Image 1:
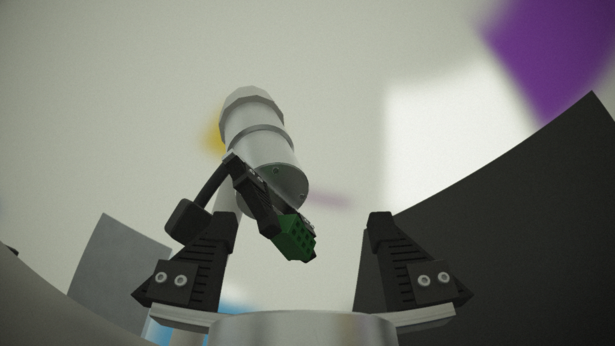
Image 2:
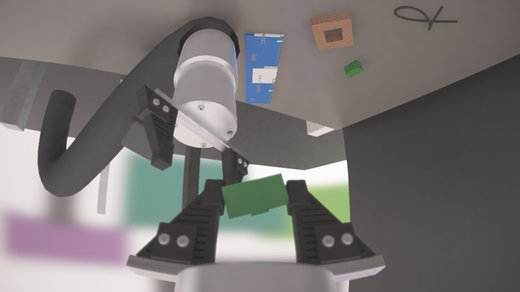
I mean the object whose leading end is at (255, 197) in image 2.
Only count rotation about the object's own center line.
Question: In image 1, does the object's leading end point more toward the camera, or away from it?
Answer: toward
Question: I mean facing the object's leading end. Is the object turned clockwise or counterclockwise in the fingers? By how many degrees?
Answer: 14 degrees clockwise
